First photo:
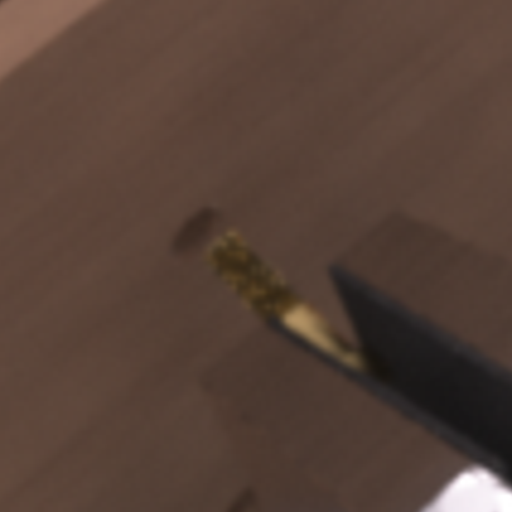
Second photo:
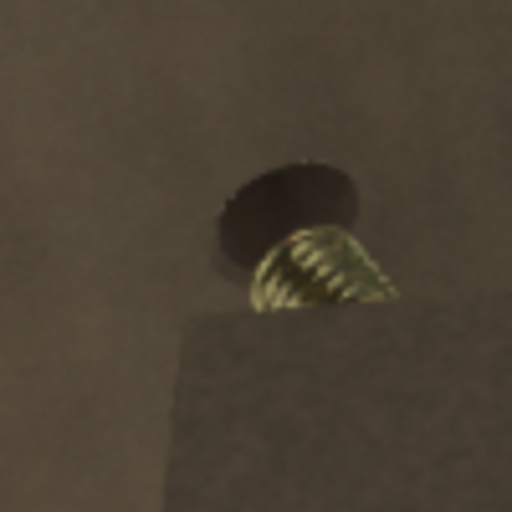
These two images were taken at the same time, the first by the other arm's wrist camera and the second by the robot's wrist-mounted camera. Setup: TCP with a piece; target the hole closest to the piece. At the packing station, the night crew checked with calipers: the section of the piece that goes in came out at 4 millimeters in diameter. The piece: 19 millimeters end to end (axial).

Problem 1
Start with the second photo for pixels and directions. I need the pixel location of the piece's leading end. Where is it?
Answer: (302, 269)
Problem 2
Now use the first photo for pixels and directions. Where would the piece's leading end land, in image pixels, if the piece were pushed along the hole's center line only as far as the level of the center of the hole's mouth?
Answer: (200, 228)
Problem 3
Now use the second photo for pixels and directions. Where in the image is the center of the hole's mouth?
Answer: (292, 227)
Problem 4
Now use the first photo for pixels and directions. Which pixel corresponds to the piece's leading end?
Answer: (219, 245)
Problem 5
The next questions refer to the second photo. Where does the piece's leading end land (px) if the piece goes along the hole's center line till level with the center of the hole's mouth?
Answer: (281, 219)
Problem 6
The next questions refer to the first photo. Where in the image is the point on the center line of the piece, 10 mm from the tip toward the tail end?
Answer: (299, 326)
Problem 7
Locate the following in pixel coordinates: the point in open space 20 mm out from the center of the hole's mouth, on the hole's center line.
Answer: (356, 378)
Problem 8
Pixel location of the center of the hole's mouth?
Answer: (195, 234)
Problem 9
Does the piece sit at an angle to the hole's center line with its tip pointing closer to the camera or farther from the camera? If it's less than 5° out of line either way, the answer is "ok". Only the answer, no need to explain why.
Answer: Closer
